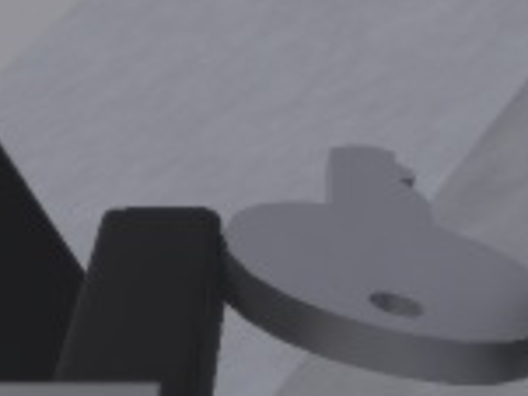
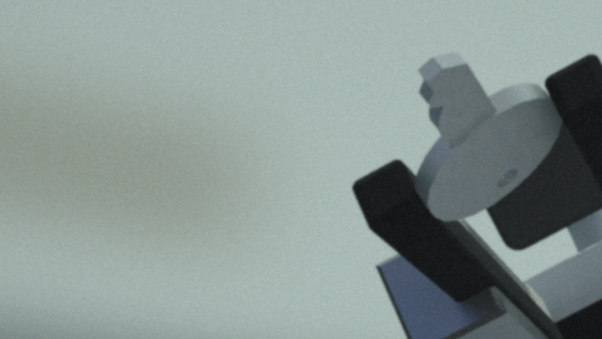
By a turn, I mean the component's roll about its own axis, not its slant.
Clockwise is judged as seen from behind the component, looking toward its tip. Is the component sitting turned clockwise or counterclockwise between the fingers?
clockwise
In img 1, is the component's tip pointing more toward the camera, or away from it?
away
